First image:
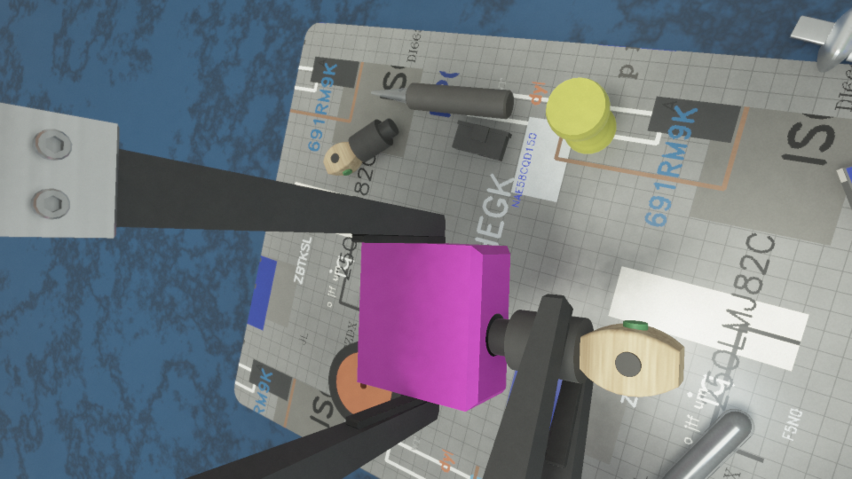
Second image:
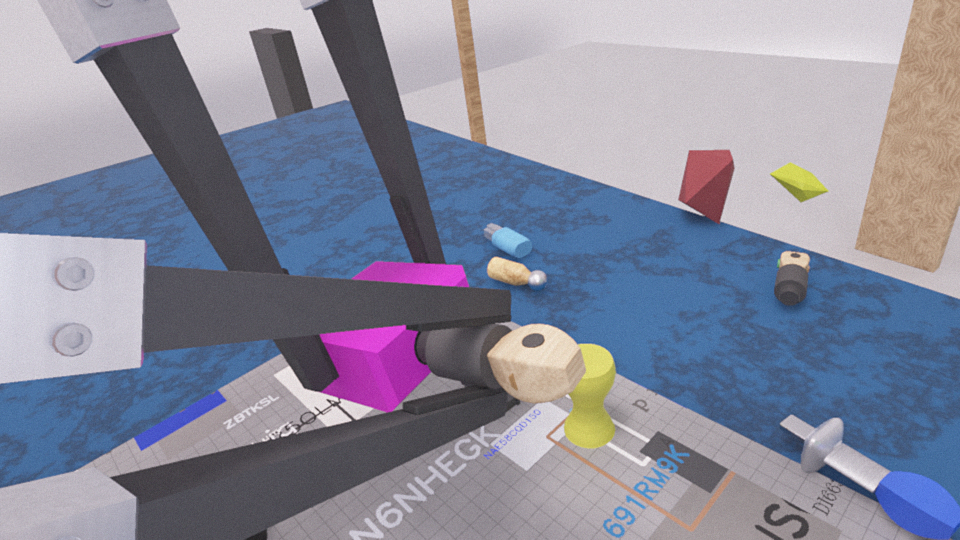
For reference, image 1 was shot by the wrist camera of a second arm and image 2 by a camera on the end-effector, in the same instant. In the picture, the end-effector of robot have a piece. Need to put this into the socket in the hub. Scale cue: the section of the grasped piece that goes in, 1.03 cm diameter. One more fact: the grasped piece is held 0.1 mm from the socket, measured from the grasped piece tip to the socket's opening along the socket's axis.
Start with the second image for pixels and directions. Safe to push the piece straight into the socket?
Yes. It's lined up and straight, so push it straight in.
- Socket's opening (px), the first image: (496, 334)
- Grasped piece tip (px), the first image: (496, 336)
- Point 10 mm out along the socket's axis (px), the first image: (528, 340)
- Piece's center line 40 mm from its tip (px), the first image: (646, 360)
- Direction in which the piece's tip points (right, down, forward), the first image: [-0.81, -0.03, 0.58]
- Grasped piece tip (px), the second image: (428, 344)
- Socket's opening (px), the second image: (429, 343)
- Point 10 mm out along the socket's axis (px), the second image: (455, 348)
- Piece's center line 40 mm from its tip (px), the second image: (548, 365)
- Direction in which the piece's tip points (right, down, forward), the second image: [-0.79, -0.04, 0.62]
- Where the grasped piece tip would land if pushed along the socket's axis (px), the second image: (428, 344)
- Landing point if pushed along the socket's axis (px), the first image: (495, 336)
